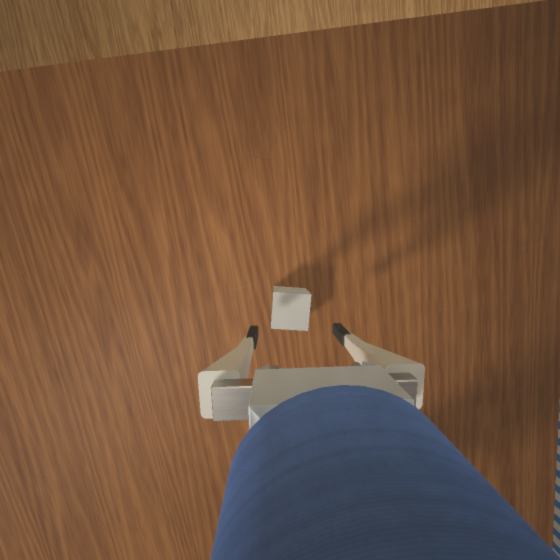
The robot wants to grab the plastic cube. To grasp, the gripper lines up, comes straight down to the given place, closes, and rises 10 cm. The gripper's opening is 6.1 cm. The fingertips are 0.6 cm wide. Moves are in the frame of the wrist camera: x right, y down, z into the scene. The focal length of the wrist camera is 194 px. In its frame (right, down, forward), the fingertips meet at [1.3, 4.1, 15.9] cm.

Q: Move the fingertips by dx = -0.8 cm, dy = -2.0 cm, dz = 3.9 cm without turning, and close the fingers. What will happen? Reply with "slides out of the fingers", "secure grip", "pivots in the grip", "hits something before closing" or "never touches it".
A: secure grip
